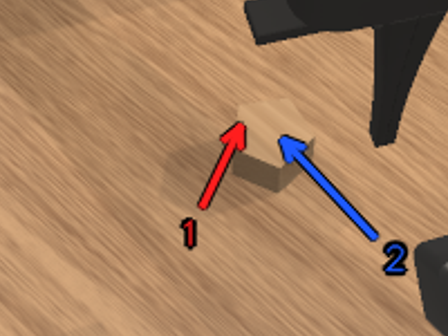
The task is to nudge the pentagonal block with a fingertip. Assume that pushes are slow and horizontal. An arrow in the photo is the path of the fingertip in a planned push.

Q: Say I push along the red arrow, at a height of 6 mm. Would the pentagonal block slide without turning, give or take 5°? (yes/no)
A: no
